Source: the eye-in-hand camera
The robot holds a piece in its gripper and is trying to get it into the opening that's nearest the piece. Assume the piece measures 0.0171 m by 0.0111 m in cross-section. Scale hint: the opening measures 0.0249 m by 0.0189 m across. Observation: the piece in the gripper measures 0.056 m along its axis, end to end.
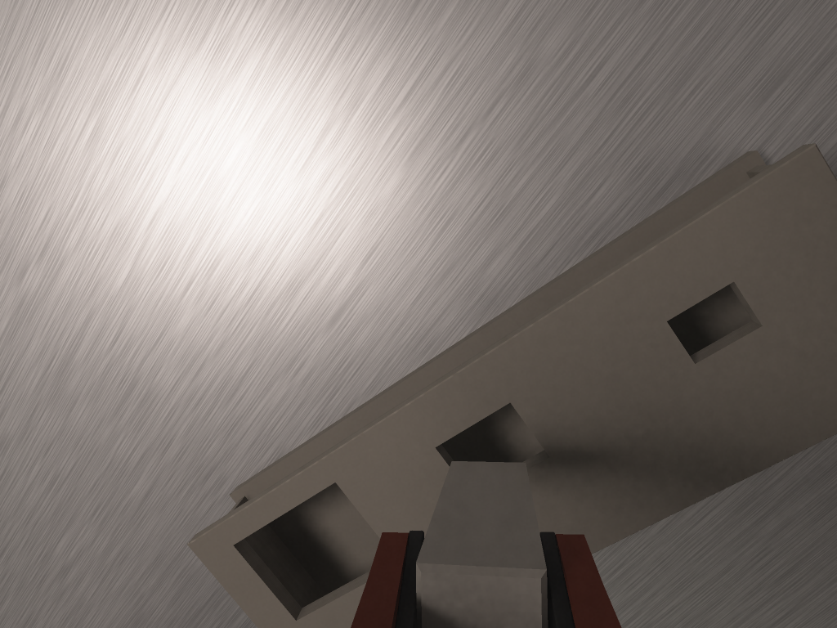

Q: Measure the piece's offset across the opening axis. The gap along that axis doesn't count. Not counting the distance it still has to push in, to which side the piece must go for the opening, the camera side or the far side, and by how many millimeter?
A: To the far side, 3 mm.
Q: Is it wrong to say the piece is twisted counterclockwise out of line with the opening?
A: Yes
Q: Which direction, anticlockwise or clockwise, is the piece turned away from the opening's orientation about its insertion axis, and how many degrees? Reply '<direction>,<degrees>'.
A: clockwise,33
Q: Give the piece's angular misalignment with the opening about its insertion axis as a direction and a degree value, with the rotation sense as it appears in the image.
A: clockwise 33 deg
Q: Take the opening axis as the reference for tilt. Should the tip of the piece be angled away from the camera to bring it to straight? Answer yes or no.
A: no
